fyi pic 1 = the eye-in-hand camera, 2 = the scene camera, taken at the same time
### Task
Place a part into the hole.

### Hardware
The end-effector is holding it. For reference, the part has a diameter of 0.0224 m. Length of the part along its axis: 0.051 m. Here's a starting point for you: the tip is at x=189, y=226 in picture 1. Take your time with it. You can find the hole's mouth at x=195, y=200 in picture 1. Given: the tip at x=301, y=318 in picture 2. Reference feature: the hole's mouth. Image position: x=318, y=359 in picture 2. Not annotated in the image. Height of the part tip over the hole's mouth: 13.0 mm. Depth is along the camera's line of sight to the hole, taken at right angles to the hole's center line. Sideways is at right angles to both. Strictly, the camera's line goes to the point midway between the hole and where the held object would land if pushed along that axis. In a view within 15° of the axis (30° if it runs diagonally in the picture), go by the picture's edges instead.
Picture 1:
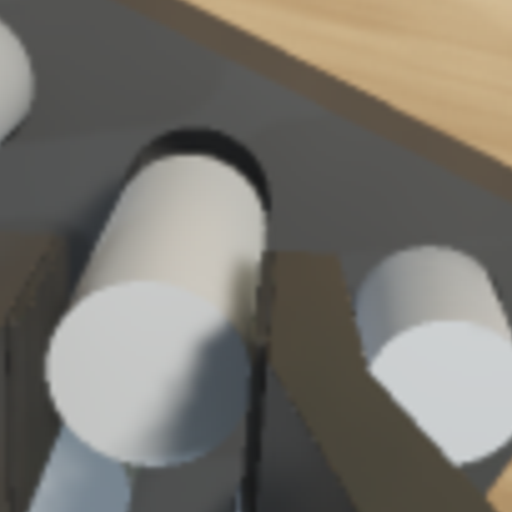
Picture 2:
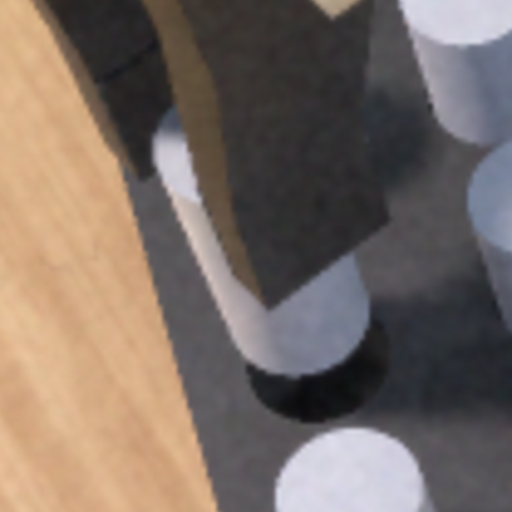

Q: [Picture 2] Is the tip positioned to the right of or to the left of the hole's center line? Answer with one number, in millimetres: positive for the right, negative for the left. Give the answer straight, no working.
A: 0
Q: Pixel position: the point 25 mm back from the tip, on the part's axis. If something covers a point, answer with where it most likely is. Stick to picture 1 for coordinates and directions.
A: x=172, y=288
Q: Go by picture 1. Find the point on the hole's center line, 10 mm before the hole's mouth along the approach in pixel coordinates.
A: x=189, y=219
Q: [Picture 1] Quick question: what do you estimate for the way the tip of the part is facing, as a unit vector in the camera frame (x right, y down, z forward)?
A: [0.13, -0.37, 0.92]
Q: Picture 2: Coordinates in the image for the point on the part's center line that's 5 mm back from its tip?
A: x=294, y=302
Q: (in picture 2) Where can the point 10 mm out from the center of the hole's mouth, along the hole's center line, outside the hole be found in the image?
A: x=306, y=328
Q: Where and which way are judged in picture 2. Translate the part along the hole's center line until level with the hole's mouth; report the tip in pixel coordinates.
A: x=318, y=358
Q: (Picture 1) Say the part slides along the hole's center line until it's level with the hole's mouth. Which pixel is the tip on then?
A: x=197, y=200
